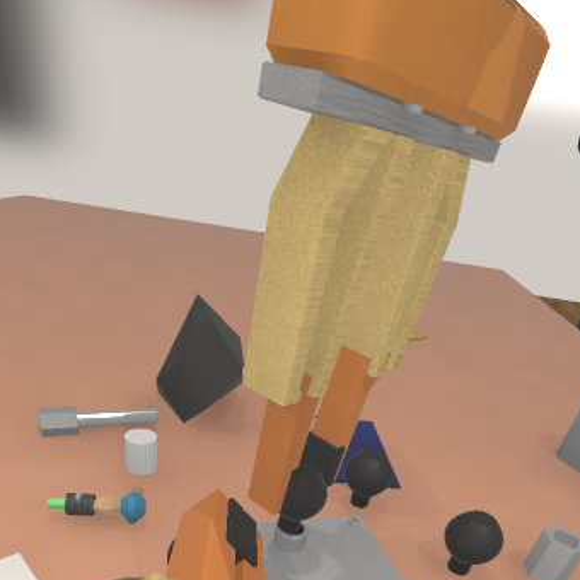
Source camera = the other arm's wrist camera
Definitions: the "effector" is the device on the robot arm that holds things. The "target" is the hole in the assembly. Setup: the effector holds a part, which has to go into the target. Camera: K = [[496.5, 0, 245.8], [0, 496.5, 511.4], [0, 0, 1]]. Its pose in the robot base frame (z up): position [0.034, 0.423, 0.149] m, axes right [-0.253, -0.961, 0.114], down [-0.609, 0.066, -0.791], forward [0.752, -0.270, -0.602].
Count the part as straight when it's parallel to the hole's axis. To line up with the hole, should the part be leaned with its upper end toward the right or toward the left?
Its upper end should be leaned toward the left.
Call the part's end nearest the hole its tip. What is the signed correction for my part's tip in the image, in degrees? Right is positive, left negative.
4°
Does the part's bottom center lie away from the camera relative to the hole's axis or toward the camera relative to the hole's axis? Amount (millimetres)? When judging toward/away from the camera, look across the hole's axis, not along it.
Toward, 3 mm
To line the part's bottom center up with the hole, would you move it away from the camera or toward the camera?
Away
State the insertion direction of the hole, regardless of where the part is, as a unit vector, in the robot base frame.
[0.00, 0.00, -1.00]
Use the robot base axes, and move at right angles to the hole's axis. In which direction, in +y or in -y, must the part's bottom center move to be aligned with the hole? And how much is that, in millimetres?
-y, 3 mm
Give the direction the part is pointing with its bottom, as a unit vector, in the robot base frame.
[0.04, 0.06, -1.00]
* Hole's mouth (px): (292, 527)
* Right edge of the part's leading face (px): (297, 528)
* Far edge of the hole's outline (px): (293, 520)
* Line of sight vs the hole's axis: 52°
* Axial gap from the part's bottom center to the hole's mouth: 3 mm
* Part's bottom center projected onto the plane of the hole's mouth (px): (286, 531)
